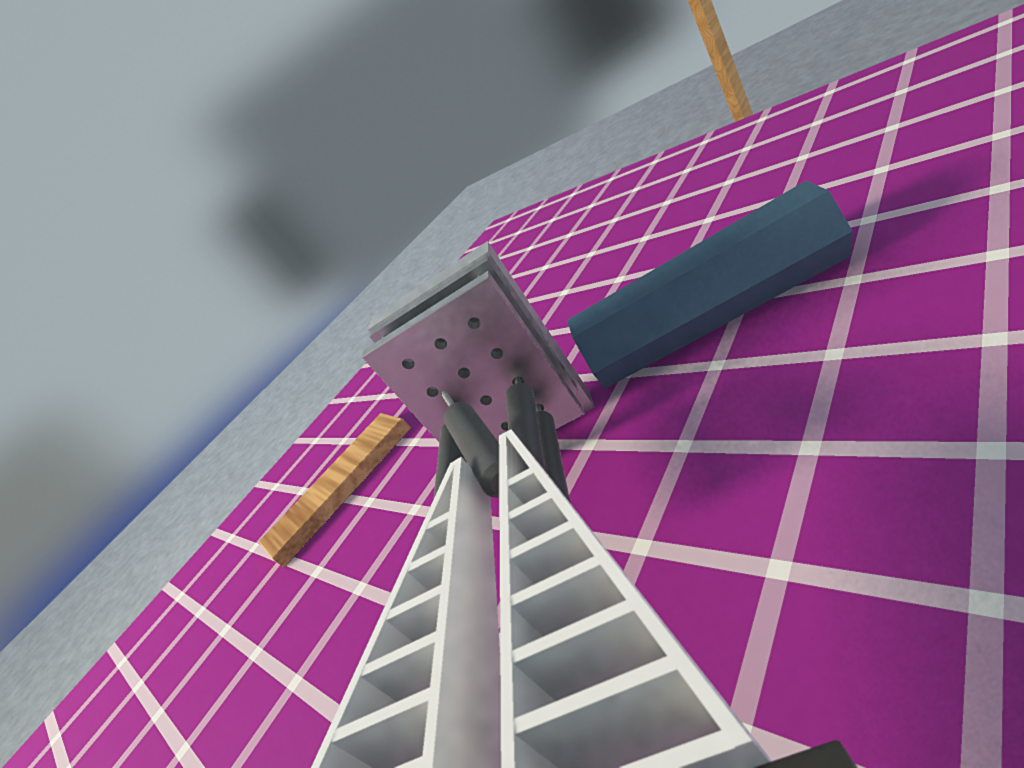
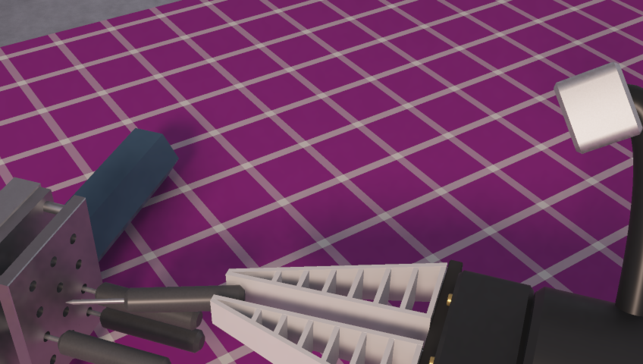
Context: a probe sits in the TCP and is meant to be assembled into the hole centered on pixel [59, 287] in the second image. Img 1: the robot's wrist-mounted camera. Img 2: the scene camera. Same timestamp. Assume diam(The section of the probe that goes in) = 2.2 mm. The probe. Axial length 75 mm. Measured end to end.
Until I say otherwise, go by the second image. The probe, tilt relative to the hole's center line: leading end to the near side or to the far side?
near side
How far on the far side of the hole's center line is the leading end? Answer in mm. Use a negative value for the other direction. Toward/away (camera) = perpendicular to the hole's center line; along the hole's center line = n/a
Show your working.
The second image: leading end at (65, 302), hole at (59, 287)
The first image: leading end at (442, 391), hole at (464, 373)
Let g be the gap along the axis, d the offset away from the second image's camera, and s the offset downward in the second image
s ≈ 5.4 mm
In the second image it looks 4.2 mm out along the axis: 0.88 g + 0.48 d = 4.2
In the first image it looks -7.7 mm across the axis (right is positive): 0.97 d - 0.25 s = -7.7
Solving: g = 8.3 mm, d = -6.5 mm
So: -6.5
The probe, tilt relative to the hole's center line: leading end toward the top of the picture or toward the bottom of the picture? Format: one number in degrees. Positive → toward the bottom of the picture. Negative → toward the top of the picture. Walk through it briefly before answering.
Leading end at (65, 302)
50 mm back along its center line: (184, 299)
If it were straight, that would be at (173, 331)
The difference has a component of 34.9 px toward the top of the picture
At about 2.46 px/mm, that's 34.9 / 2.46 = 14.2 mm
Its back end leans asin(14.2 / 50) = 16° that way, so its leading end points toward the bottom of the picture
So: +16
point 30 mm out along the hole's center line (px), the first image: (462, 416)
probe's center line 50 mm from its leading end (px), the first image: (477, 443)
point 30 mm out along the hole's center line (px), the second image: (121, 304)
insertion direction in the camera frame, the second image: [-0.95, -0.21, 0.23]
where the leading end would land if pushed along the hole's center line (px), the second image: (48, 297)
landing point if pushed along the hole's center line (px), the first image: (444, 380)
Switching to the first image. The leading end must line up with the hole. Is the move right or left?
right
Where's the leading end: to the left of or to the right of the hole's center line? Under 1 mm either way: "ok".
left
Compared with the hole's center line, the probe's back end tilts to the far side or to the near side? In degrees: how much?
near side, 14°
